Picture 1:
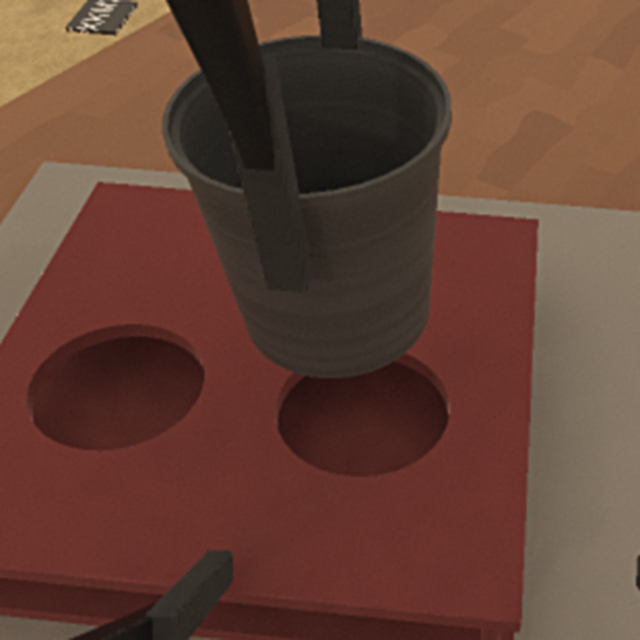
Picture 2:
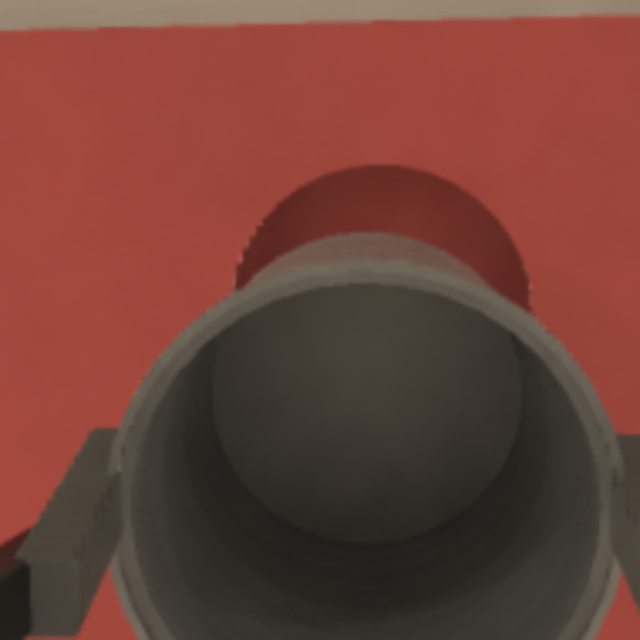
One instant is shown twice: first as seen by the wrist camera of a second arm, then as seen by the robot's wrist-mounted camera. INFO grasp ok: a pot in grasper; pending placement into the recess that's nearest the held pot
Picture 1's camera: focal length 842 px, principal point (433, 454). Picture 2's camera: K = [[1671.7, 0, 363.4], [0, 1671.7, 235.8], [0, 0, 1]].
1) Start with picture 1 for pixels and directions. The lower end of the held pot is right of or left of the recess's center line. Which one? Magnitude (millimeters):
4.2 mm left
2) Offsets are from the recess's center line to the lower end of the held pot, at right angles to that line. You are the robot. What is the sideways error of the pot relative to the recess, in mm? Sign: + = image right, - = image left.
-4.2 mm
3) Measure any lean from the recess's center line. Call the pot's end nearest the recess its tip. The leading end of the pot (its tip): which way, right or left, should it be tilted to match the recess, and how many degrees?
Left, 3°
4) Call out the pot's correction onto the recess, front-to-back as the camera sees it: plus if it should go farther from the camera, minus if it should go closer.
-1.7 mm
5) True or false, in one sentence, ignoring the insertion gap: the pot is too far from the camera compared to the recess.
True, it is too far from the camera.
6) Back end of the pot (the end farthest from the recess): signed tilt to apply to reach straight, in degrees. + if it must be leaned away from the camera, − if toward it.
2°
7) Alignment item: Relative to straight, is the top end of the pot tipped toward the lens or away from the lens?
The top end is tipped 2° toward the lens.
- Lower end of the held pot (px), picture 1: (338, 309)
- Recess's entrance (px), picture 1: (362, 407)
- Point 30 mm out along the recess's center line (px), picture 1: (357, 319)
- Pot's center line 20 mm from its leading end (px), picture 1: (327, 238)
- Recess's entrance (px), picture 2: (380, 316)
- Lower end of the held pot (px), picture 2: (366, 392)
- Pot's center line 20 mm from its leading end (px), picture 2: (366, 436)
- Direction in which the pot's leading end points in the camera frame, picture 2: [0.00, -0.16, 0.99]
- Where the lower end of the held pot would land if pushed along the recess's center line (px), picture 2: (376, 346)
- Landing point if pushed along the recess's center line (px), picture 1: (346, 403)
